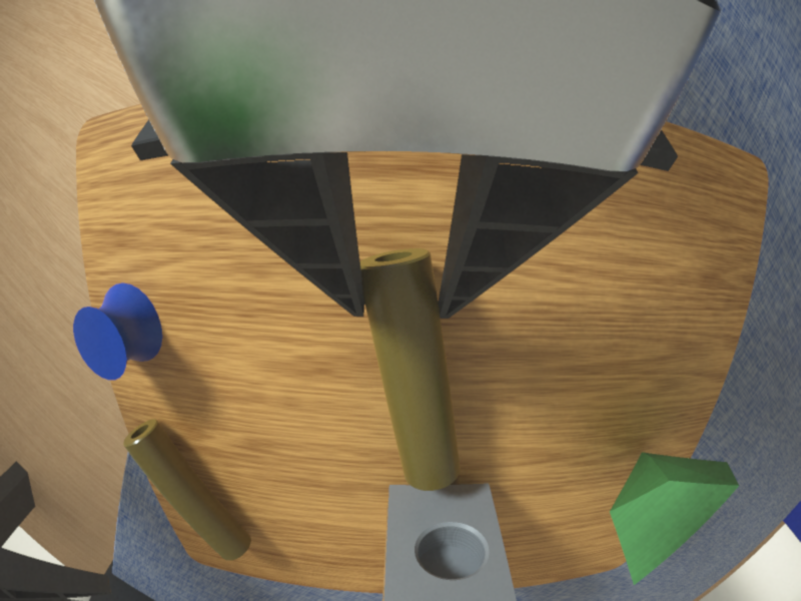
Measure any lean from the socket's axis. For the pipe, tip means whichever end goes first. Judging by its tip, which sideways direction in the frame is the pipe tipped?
Right

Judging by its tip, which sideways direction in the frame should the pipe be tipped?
Left

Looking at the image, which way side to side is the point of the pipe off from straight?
Right

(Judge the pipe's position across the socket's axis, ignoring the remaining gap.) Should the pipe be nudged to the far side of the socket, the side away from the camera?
No

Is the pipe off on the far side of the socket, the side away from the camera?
Yes

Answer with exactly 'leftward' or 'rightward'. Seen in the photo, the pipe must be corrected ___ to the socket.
rightward

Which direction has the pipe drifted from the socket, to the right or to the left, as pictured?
It has drifted to the left.

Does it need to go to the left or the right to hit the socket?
right
